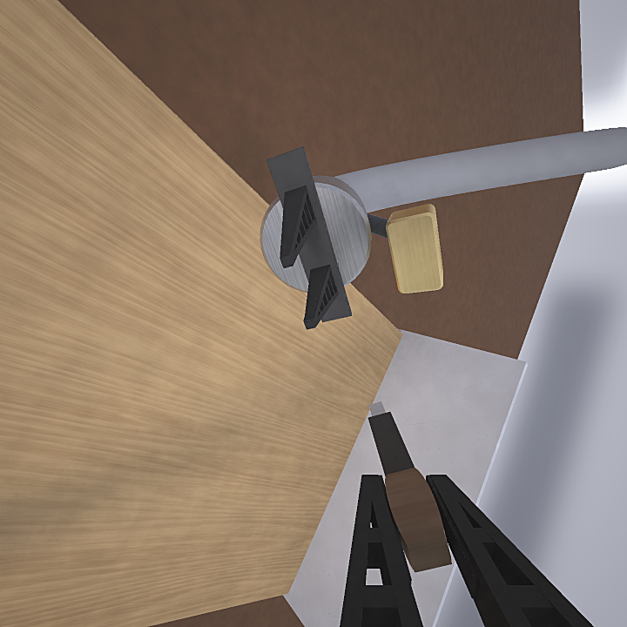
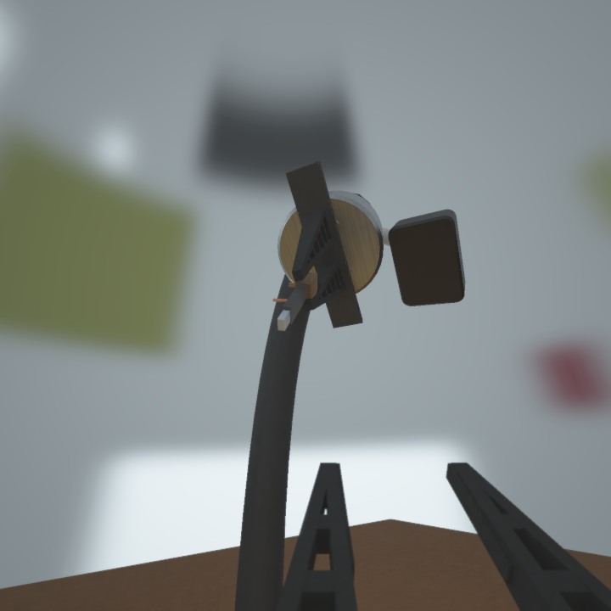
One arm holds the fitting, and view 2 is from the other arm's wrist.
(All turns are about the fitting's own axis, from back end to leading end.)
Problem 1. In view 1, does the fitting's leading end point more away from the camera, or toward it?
away

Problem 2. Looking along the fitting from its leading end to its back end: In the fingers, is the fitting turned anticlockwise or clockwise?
clockwise

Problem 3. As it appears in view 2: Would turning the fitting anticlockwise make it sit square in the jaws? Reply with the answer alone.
yes
